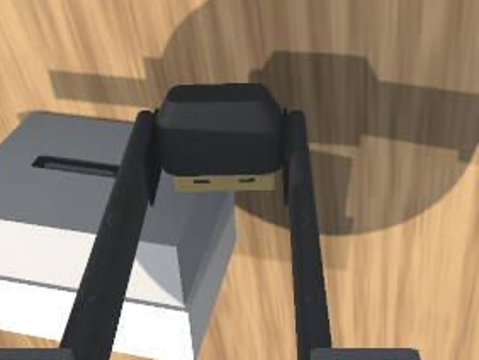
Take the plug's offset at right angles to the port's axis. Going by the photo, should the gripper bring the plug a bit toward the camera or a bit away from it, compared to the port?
A bit away from the camera, 20 mm.
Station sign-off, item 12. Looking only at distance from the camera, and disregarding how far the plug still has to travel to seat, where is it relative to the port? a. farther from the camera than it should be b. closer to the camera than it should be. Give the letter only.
b
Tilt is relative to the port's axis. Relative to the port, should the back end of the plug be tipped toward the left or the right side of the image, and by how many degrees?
Toward the right side, 2 degrees
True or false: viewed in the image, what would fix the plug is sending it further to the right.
False
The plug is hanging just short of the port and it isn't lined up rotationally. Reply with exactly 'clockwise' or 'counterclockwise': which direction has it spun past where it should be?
counterclockwise
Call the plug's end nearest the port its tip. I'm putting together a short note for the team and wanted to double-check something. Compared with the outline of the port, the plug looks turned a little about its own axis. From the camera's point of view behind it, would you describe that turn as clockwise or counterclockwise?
Counterclockwise
